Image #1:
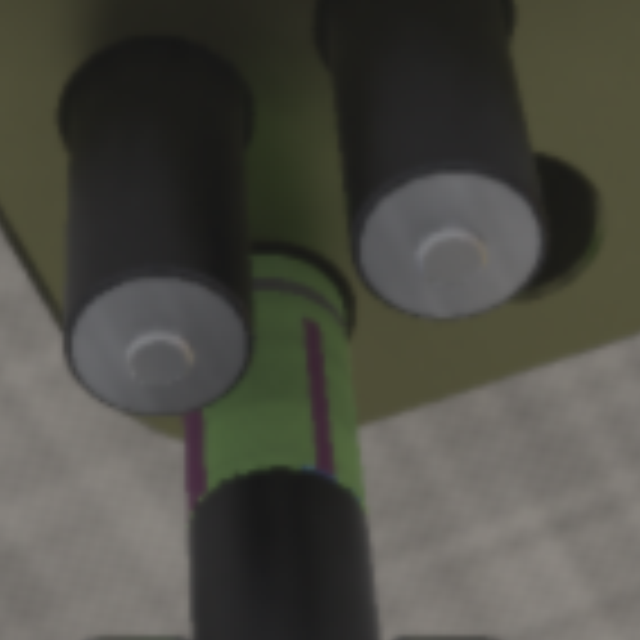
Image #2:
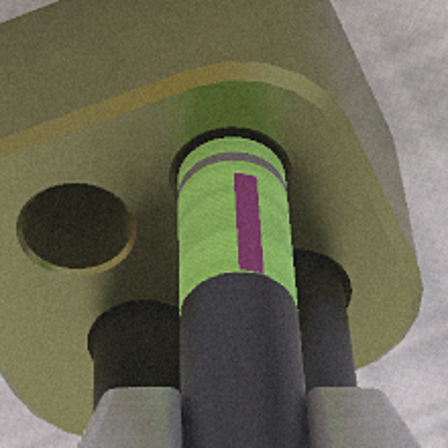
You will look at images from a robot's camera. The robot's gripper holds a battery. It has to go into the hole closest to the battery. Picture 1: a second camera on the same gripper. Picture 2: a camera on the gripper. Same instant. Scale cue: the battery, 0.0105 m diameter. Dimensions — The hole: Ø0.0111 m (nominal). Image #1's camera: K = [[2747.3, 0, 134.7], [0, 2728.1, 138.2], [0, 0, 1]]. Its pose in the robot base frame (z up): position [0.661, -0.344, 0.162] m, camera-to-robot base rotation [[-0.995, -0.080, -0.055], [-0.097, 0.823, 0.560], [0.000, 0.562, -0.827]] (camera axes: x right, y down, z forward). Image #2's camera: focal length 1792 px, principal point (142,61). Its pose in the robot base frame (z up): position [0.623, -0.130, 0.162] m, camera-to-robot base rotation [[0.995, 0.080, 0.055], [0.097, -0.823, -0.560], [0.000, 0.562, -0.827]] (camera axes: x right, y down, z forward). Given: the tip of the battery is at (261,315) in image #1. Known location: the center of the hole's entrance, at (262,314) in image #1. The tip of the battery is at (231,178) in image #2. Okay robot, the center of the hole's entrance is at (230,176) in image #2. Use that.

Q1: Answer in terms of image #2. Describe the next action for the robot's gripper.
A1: It's lined up and straight, so push it straight in.
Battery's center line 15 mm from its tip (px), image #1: (273,472)
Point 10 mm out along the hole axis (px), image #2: (235,242)
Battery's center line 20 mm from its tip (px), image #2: (238,315)
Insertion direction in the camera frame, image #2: [0.00, -0.56, 0.83]
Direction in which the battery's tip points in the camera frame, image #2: [0.01, -0.55, 0.83]
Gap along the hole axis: 0.2 mm
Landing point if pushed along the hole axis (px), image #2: (231,176)
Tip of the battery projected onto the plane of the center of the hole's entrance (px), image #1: (261,313)
